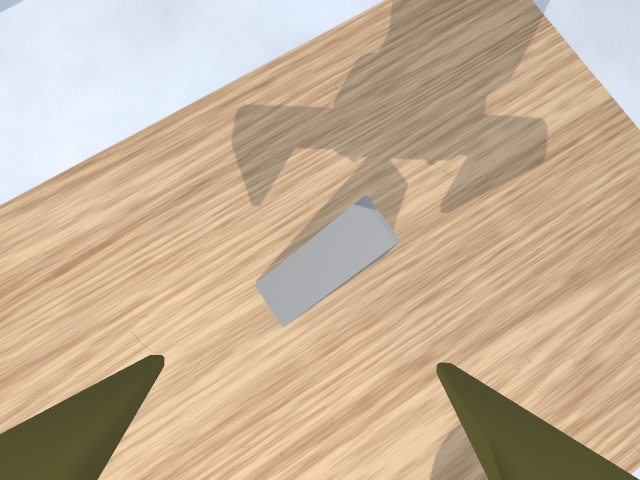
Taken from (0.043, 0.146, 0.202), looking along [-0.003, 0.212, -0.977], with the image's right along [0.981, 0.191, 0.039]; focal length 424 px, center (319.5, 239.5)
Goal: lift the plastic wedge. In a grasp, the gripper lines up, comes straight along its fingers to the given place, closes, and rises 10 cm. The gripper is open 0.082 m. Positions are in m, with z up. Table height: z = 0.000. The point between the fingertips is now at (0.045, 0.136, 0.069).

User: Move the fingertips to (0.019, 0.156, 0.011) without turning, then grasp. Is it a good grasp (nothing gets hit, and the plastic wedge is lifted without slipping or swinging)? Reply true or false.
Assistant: false
